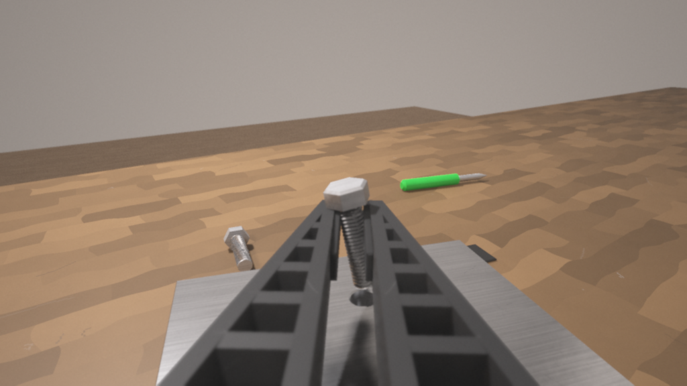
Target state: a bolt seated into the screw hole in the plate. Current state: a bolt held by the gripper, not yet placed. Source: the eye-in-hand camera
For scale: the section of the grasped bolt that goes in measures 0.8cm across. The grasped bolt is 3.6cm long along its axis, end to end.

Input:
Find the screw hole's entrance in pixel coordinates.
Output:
[363, 297]

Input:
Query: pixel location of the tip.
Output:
[364, 283]

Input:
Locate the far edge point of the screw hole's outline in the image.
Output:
[363, 289]

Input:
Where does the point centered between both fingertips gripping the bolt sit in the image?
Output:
[352, 211]

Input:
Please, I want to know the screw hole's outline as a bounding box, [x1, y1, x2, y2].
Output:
[350, 289, 377, 306]

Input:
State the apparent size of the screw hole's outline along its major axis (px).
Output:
27 px

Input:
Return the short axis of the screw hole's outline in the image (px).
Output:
16 px

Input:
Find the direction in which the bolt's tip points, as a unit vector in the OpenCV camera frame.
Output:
[0.19, 0.92, 0.34]

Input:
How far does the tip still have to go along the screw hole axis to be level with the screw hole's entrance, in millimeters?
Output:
9 mm

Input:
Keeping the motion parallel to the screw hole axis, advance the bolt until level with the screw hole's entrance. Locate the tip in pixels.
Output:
[364, 304]

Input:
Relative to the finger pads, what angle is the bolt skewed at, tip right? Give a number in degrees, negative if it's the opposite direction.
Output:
11

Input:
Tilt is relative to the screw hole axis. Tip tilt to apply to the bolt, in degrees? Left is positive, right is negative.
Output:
+11°

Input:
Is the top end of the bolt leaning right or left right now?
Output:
Left

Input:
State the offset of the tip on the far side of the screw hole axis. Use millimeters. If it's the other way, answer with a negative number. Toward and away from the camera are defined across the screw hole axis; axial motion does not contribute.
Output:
-4

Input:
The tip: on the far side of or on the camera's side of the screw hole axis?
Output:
camera's side
